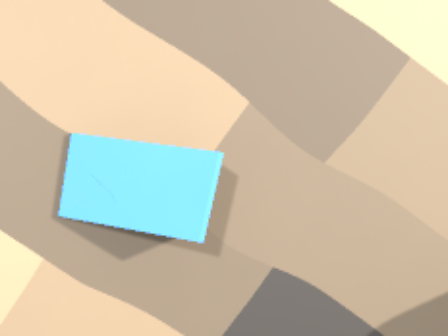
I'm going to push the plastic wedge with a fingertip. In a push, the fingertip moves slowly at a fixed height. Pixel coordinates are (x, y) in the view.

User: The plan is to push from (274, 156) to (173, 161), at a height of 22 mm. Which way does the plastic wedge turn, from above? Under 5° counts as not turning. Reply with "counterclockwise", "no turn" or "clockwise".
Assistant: counterclockwise
